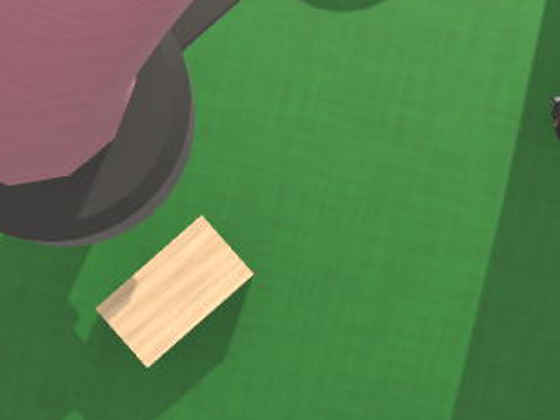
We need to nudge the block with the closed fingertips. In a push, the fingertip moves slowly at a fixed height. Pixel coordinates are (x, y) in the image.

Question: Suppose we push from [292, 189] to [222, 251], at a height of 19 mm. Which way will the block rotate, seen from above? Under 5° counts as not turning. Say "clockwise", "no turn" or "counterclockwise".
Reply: no turn
